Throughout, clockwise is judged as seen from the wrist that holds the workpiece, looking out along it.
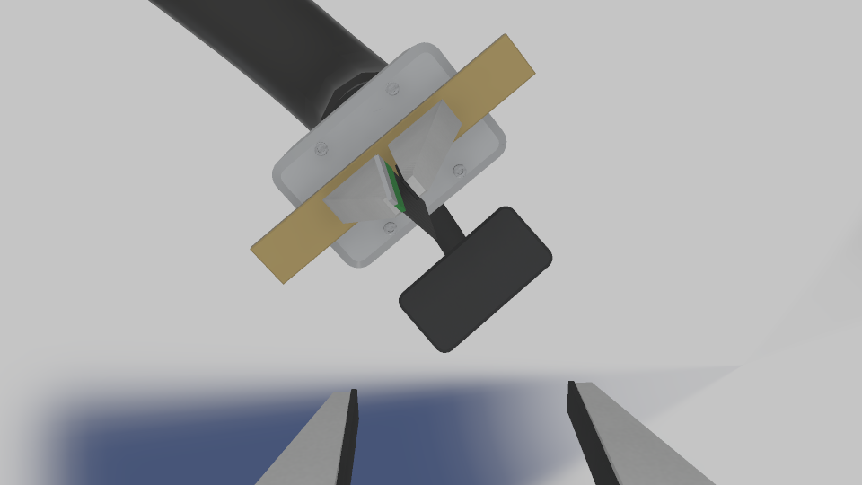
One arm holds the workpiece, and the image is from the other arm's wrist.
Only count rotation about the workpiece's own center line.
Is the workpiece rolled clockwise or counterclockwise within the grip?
counterclockwise
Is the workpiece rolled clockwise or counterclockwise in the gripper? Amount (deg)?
counterclockwise, 18.2 degrees
